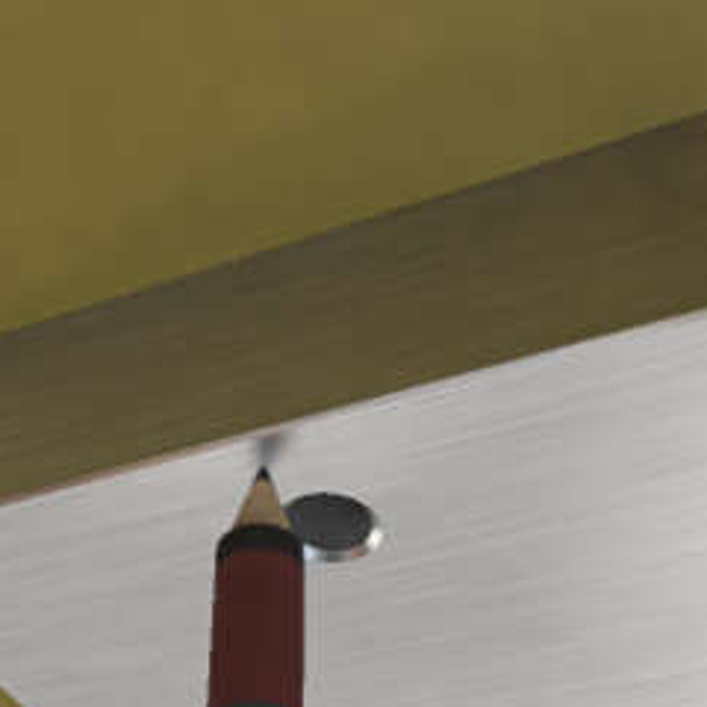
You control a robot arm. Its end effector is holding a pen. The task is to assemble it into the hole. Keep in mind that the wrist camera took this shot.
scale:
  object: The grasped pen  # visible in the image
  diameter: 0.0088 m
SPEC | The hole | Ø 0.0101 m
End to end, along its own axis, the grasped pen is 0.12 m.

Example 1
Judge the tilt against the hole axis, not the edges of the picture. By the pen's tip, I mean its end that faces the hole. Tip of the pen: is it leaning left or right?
Left.
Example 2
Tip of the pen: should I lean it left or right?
Right.
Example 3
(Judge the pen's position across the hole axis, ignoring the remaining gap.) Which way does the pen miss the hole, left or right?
left
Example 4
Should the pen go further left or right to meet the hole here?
right
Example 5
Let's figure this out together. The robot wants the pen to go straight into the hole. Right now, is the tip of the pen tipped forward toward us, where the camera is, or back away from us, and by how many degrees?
Back away from us, 3 degrees.
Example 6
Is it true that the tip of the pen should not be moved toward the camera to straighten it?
No
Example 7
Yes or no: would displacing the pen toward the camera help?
No
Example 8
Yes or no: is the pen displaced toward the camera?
Yes
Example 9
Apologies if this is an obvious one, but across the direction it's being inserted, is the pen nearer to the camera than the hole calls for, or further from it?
nearer
